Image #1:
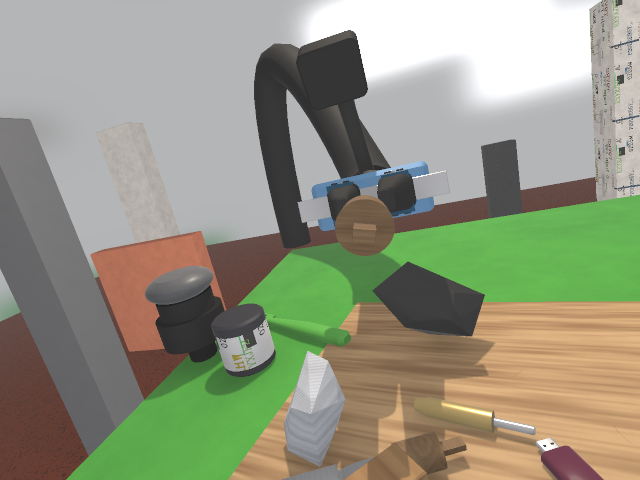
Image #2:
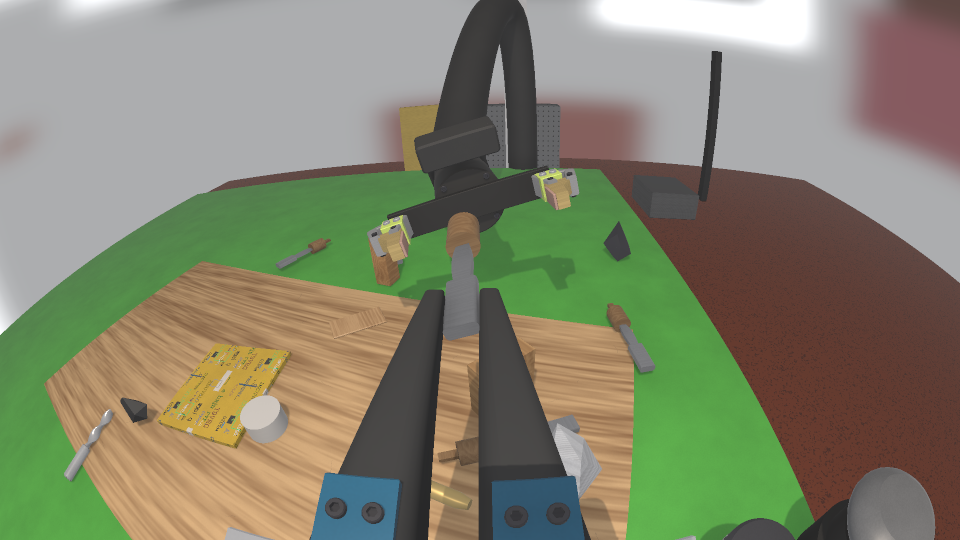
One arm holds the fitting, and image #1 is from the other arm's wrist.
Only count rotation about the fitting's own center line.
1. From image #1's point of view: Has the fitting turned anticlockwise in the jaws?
No
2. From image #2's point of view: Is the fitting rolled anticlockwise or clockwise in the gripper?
Anticlockwise
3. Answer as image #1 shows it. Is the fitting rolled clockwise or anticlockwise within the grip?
Clockwise
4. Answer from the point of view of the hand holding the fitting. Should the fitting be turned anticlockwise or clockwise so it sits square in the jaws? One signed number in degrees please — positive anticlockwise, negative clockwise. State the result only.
-15
